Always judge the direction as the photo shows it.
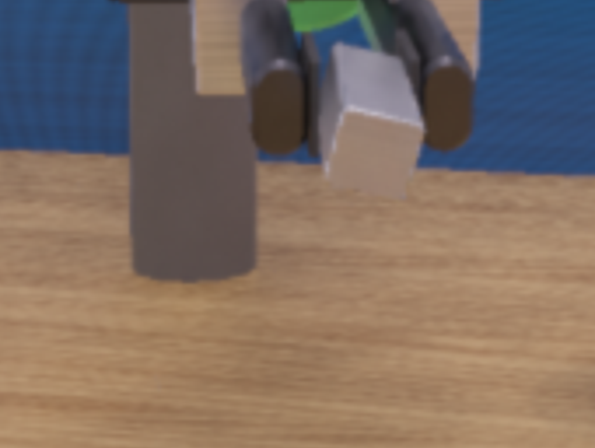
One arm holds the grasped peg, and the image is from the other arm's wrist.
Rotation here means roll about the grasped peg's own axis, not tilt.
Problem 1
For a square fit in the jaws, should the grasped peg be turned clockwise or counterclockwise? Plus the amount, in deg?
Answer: 14° counterclockwise
